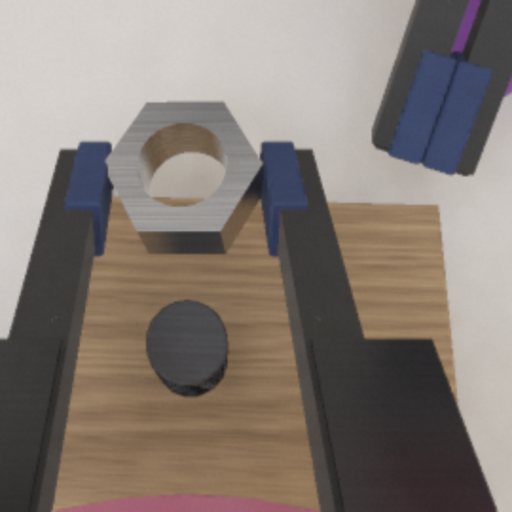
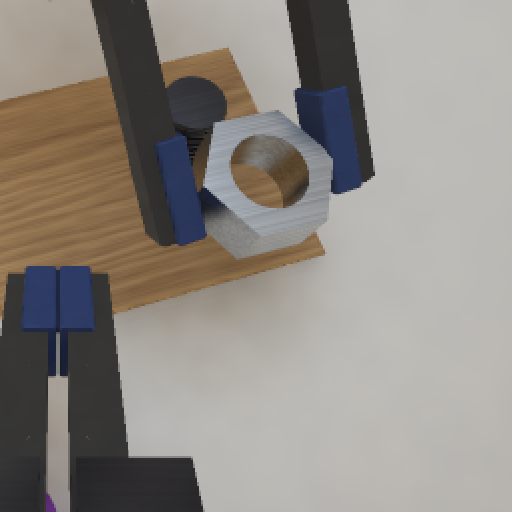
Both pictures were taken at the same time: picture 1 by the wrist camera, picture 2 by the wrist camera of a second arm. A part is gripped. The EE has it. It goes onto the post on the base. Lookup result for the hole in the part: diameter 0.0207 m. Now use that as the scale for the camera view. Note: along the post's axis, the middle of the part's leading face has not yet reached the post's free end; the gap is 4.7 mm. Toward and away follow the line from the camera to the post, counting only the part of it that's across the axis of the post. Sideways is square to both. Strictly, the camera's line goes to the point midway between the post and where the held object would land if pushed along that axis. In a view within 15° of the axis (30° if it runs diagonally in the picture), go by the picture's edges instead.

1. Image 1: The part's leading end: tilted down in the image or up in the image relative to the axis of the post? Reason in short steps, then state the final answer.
Leading end at (190, 190)
10 mm back along its center line: (185, 175)
If it were straight, that would be at (188, 177)
The difference has a component of 2.5 px up in the image
At about 4.04 px/mm, that's 2.5 / 4.04 = 0.6 mm
Its upper end leans asin(0.6 / 10) = 3° that way, so its leading end points down in the image
=> Down

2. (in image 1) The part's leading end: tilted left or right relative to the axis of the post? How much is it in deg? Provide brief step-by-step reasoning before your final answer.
Leading end at (190, 190)
10 mm back along its center line: (185, 175)
If it were straight, that would be at (188, 177)
The difference has a component of 3.6 px left
At about 4.23 px/mm, that's 3.6 / 4.23 = 0.9 mm
Its upper end leans asin(0.9 / 10) = 5° that way, so its leading end points right
=> Right, 5°

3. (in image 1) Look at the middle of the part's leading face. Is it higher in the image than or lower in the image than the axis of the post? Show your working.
Leading end at (190, 190), post at (186, 341)
Gap along the axis ≈ 4.7 mm
Pushed straight on, it lands at (190, 196)
Its miss has a component of 144.3 px up in the image
Scale that way ≈ 4.13 px/mm
Offset = 144.3 / 4.13 = 34.9 mm
=> Higher

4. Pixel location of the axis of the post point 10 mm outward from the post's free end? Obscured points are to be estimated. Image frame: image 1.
(185, 334)

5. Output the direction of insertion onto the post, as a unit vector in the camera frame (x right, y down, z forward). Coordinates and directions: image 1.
[0.04, 0.44, 0.90]

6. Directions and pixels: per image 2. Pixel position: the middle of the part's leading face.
(246, 197)

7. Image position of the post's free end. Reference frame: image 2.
(195, 102)

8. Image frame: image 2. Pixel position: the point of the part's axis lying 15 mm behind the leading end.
(266, 174)

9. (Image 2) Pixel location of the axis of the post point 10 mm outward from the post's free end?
(202, 83)

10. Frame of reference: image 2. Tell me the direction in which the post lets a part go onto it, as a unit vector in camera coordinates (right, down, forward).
[-0.04, 0.43, 0.90]

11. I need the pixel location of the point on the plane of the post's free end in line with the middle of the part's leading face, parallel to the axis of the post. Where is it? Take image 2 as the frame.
(242, 205)

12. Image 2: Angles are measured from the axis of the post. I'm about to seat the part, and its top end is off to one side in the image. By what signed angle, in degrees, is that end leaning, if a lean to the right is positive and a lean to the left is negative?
6°
